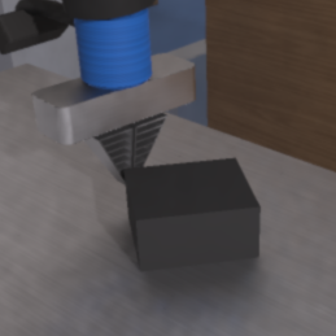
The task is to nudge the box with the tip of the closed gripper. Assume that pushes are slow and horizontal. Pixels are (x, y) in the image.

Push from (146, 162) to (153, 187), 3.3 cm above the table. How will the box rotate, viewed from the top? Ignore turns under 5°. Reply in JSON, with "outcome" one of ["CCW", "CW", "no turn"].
{"outcome": "CCW"}

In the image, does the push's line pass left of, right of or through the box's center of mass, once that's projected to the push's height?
Left of it

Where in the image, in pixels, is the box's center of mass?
(190, 212)
